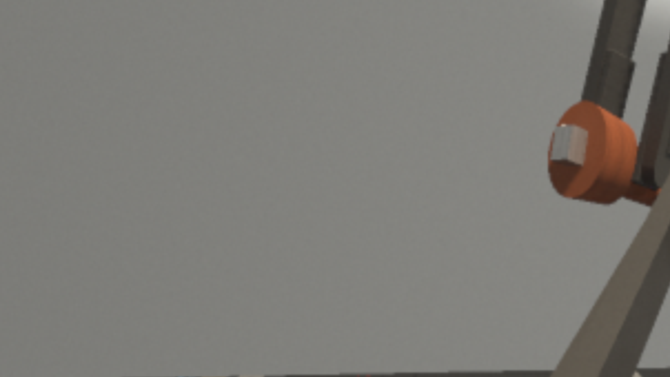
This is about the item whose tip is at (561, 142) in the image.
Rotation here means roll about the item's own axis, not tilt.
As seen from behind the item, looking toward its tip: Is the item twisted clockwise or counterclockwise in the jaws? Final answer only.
Clockwise
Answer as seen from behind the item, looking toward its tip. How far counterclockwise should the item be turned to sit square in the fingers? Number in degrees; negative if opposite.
+7
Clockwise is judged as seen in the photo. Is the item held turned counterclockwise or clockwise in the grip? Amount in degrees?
Counterclockwise, 7 degrees
